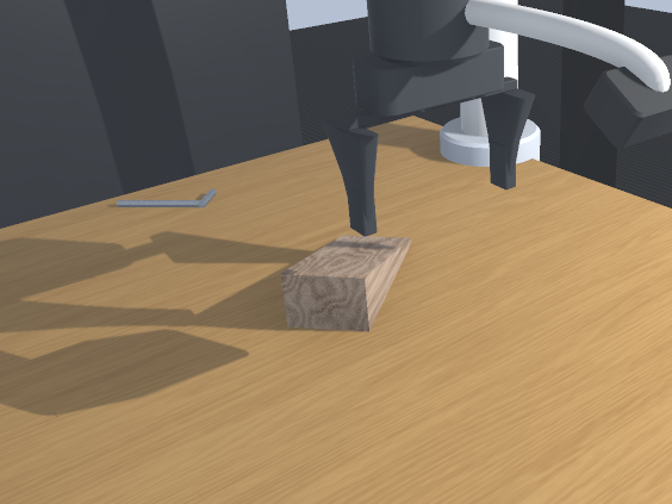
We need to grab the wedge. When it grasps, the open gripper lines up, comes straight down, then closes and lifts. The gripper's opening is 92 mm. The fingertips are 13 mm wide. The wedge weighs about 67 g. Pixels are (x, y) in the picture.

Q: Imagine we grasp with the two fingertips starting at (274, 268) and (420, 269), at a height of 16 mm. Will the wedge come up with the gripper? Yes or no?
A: Yes
